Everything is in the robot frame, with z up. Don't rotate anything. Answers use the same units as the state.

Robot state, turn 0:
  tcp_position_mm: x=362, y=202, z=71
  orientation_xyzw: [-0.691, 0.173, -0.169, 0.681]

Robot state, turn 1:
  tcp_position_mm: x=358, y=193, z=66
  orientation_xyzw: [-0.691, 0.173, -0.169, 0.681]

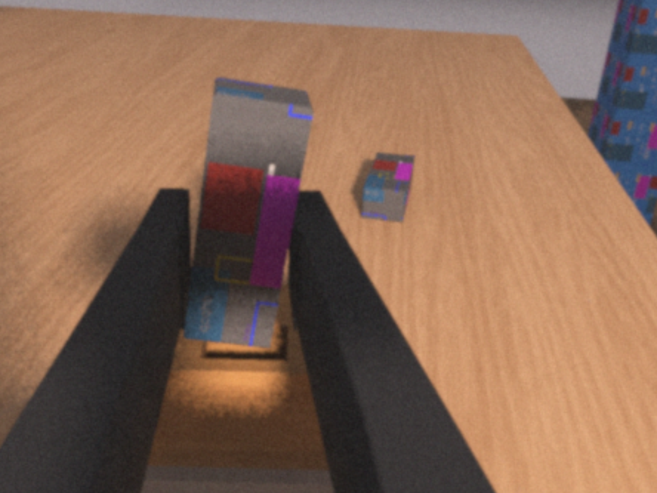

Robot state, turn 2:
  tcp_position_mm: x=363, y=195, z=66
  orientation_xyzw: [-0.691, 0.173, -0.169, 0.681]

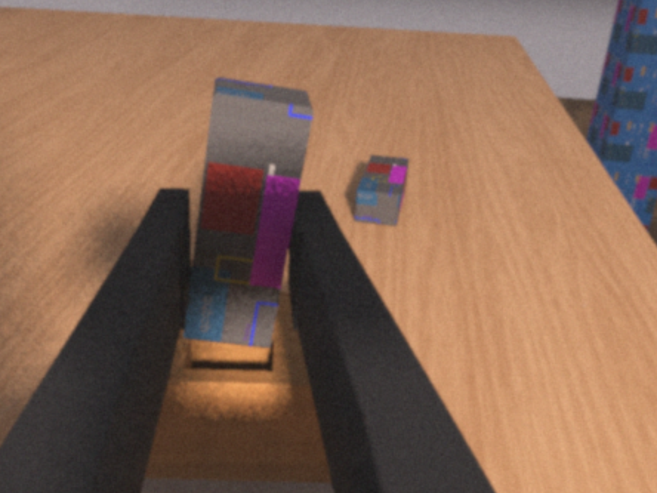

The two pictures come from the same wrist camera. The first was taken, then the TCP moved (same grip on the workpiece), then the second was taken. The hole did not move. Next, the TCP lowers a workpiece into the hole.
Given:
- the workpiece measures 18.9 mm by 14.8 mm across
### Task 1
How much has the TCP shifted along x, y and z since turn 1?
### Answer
x=5, y=2, z=0

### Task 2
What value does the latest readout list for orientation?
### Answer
[-0.691, 0.173, -0.169, 0.681]

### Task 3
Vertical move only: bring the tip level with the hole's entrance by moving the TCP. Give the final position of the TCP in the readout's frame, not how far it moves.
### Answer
x=363, y=195, z=56
